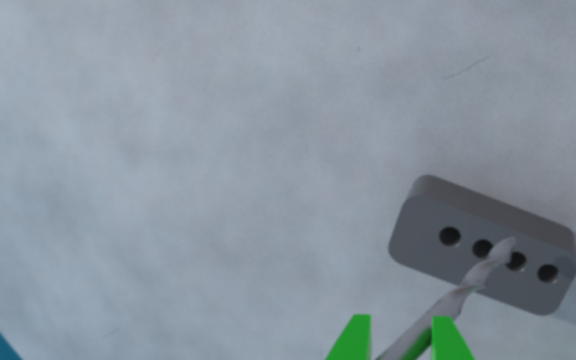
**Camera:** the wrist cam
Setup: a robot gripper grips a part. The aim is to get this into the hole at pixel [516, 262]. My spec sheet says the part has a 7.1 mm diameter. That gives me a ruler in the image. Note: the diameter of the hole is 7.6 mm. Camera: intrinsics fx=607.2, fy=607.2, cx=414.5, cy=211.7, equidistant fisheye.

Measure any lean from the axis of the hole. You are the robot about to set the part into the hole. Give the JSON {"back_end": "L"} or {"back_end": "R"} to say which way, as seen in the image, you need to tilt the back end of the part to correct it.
{"back_end": "R"}

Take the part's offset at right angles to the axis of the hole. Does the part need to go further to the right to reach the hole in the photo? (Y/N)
Y

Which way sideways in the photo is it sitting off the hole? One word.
left

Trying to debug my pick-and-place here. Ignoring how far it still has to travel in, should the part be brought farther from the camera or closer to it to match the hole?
Farther

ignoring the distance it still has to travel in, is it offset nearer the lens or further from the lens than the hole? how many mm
nearer the lens, 11.2 mm

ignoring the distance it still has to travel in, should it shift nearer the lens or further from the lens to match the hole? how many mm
further from the lens, 11.2 mm
